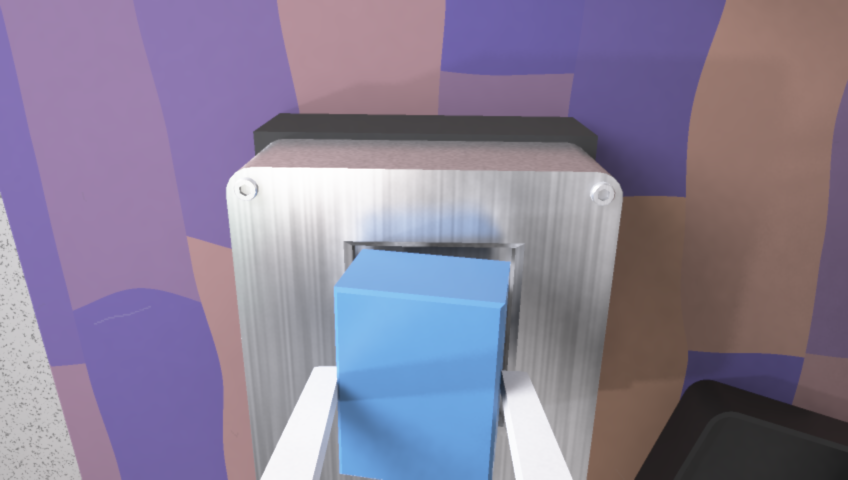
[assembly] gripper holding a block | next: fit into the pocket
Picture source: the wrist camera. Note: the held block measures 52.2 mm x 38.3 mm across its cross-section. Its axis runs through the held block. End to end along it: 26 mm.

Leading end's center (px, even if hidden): [432, 343]
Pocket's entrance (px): [432, 344]
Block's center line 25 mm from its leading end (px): [415, 395]
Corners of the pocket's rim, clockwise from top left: [351, 248], [516, 250], [504, 431], [356, 428]
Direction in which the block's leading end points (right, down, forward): [0.18, -0.34, 0.92]
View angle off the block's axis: 30.9°
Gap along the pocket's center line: 5.5 mm
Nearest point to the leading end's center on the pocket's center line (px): [432, 355]
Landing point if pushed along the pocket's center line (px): [432, 333]
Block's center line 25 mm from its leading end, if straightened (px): [433, 397]
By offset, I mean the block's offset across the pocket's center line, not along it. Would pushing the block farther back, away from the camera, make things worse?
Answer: No
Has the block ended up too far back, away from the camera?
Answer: No
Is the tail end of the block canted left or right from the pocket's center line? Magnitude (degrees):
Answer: Left, 9.7°
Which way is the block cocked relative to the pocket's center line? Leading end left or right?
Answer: Right
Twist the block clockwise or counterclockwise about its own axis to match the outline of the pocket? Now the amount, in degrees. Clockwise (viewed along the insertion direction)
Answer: Counterclockwise, 0.6°
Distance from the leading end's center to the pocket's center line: 3.7 mm
